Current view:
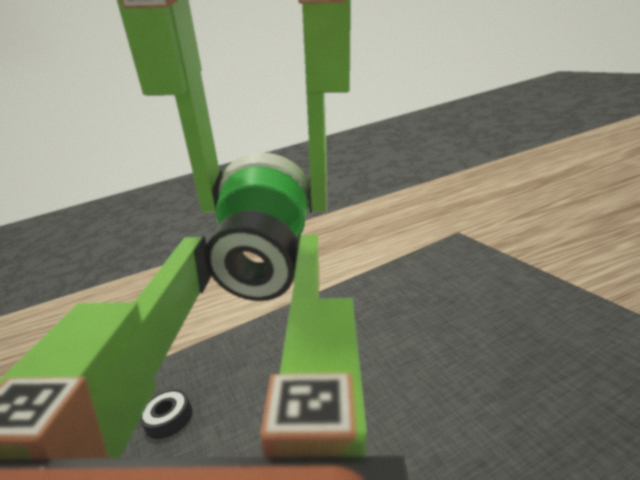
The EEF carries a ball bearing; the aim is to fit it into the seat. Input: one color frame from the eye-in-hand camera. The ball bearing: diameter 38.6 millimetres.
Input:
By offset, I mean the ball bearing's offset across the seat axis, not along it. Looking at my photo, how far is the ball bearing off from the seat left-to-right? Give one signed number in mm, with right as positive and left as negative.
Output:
+1.0 mm

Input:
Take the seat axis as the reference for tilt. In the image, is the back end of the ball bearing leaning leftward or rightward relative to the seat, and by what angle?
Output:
Leftward, 10.1°

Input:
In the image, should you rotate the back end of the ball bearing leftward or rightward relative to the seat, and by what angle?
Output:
Rightward, 10.1°

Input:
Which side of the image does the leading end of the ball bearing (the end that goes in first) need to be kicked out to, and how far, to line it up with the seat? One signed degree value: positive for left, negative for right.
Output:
10.1°

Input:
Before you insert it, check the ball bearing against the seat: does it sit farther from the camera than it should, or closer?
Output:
Closer

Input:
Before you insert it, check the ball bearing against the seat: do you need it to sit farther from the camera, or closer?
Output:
Farther

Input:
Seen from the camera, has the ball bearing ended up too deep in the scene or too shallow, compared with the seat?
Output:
Too shallow

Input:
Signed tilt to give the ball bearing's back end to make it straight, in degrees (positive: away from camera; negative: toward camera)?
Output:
+8.7°

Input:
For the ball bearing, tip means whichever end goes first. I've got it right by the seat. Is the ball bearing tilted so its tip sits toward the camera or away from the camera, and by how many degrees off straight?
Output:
Tip away from the camera, 8.7°
